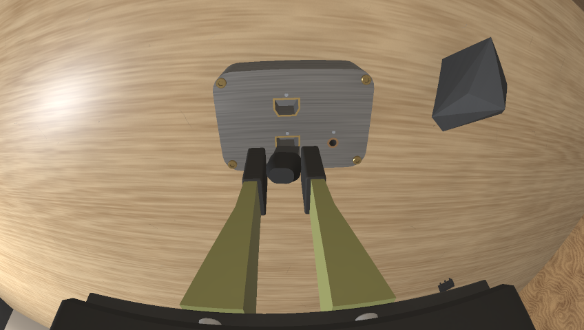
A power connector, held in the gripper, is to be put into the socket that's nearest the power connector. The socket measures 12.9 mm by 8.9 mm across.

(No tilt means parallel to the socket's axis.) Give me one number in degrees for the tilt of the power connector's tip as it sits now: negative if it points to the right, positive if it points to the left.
-6.5°
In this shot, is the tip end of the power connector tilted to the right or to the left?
It's tilted to the right.
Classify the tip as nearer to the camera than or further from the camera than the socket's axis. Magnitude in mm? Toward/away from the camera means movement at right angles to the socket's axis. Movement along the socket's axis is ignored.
0 mm
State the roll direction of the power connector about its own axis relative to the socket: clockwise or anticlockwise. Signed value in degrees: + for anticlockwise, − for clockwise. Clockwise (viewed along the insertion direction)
0.0
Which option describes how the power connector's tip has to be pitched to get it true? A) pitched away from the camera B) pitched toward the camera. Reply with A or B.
B
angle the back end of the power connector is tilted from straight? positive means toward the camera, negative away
+12.9°
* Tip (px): (288, 153)
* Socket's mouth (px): (287, 144)
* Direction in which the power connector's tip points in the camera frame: [0.10, -0.36, 0.93]
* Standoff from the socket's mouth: 10 mm
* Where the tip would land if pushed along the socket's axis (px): (287, 144)
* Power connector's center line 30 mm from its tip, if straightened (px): (290, 185)
